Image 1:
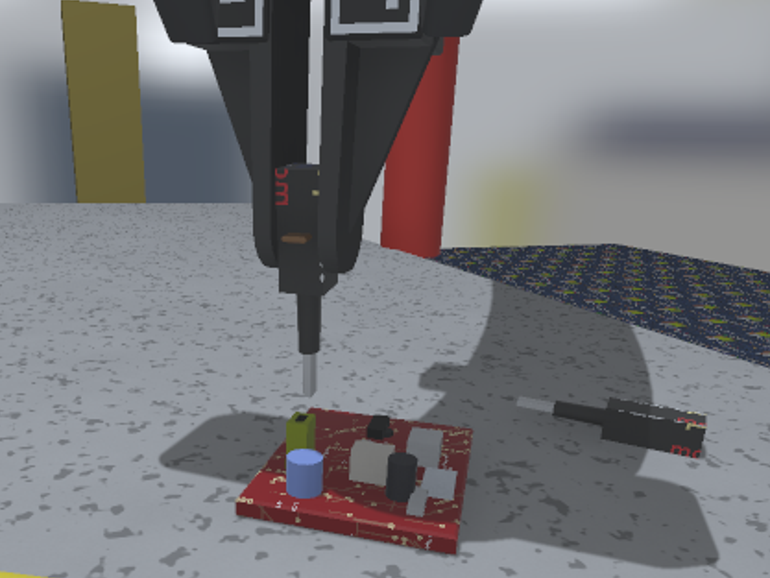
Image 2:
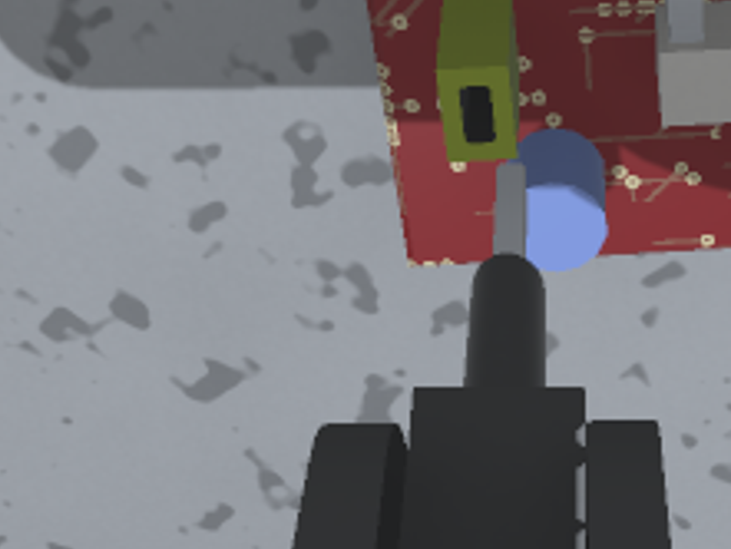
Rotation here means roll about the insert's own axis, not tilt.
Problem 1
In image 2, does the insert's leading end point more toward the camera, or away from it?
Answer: away
